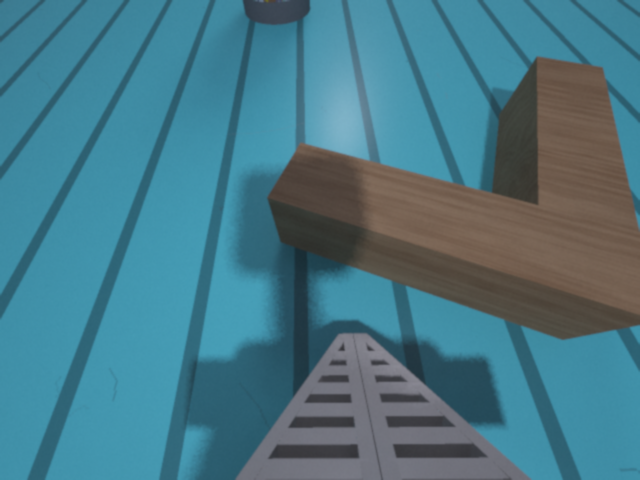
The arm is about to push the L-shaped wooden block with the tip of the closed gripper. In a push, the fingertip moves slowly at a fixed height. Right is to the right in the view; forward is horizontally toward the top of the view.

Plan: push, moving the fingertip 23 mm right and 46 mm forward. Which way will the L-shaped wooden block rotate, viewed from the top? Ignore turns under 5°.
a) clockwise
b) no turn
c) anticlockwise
a

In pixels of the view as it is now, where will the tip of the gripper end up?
[399, 224]

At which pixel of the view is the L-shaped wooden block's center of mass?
[488, 195]

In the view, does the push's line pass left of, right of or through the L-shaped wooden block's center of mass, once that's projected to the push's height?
Left of it
